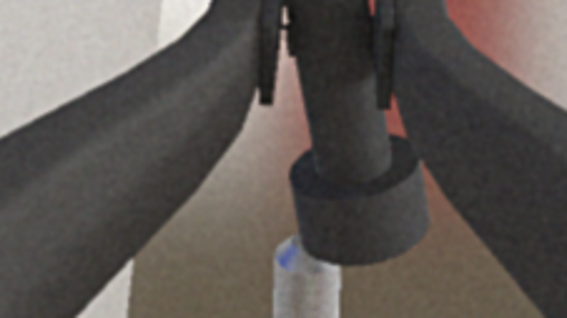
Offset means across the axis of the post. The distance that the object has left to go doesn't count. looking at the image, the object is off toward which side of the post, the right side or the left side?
the right side

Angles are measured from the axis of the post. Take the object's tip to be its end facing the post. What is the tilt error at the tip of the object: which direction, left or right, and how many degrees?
Right, 11°

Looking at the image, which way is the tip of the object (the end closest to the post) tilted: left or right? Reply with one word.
right

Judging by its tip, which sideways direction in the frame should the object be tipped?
Left
